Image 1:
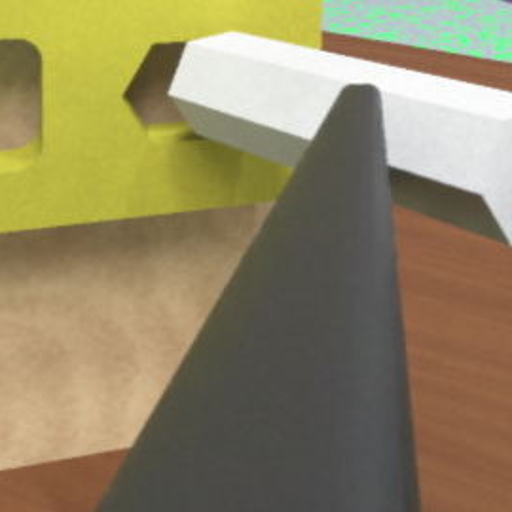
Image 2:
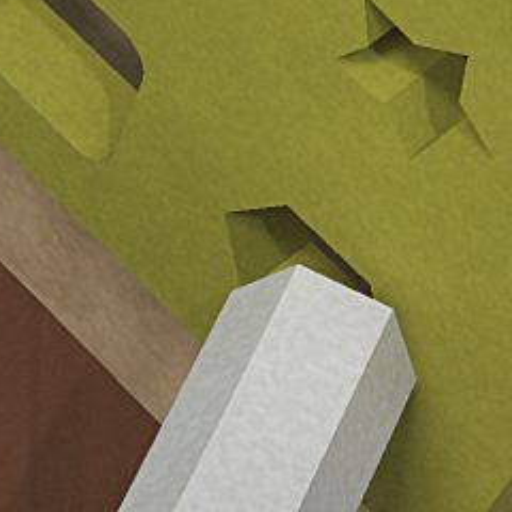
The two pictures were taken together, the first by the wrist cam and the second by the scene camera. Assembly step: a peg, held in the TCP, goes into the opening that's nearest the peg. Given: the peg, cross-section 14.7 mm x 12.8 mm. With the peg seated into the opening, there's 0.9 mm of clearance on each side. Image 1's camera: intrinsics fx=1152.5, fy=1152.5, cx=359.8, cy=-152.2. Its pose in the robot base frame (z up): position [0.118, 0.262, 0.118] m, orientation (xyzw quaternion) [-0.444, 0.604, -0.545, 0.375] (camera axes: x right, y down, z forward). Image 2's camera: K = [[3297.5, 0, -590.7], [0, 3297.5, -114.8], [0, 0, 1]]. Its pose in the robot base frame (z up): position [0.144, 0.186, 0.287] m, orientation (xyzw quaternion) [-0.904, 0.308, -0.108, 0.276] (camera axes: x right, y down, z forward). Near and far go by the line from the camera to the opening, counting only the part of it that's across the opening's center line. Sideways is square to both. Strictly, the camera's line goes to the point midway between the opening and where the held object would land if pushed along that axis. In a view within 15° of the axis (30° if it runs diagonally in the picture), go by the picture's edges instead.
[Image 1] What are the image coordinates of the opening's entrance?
(182, 91)
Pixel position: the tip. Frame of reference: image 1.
(214, 81)
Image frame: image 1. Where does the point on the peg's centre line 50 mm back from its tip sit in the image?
(469, 155)
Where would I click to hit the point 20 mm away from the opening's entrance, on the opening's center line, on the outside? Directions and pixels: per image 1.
(211, 144)
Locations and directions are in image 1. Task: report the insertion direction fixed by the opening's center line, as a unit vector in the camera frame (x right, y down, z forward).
[-0.32, -0.13, 0.94]
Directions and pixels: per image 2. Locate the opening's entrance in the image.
(304, 290)
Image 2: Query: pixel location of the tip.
(323, 334)
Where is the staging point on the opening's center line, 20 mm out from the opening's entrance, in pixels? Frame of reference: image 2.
(118, 436)
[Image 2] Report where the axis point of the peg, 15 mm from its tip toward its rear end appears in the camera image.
(251, 481)
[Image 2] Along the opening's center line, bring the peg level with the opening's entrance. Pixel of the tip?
(348, 314)
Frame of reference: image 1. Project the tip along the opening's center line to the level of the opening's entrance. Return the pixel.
(210, 75)
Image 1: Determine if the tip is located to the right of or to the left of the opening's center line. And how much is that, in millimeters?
right, 4.4 mm
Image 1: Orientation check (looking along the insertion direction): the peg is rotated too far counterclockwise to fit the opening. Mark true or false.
True
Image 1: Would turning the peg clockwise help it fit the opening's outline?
Yes.
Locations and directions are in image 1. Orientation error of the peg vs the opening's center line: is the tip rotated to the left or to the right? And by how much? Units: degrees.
left, 21 degrees
